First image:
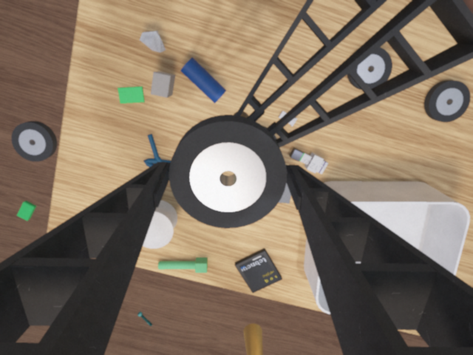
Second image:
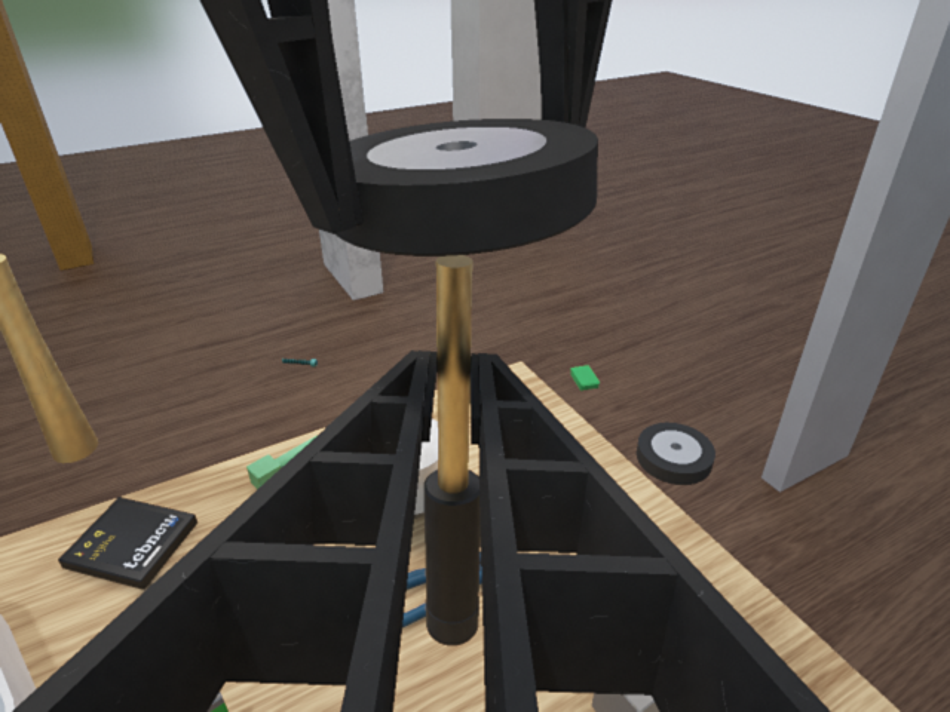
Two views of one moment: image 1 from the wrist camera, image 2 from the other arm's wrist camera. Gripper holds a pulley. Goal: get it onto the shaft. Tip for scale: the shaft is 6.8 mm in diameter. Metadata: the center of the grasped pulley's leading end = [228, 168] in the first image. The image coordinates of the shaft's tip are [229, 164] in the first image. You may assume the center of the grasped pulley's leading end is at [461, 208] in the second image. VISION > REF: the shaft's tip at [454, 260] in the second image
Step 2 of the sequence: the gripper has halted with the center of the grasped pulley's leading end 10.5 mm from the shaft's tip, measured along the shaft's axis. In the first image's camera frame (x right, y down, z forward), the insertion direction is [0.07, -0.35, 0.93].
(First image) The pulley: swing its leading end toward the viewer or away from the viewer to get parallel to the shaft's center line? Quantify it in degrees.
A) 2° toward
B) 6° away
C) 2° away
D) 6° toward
C
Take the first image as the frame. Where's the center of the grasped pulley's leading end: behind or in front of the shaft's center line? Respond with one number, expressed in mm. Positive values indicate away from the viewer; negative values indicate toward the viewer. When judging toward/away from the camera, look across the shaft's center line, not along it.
-2
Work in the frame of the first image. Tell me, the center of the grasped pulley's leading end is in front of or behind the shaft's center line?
in front
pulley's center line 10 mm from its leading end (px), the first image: [228, 177]
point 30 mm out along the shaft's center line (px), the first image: [223, 191]
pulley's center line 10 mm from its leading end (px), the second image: [456, 151]
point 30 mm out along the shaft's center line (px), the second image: [455, 89]
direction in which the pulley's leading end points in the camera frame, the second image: [0.08, 0.87, 0.48]
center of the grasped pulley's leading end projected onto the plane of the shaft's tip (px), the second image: [461, 263]
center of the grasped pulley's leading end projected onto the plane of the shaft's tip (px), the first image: [230, 160]
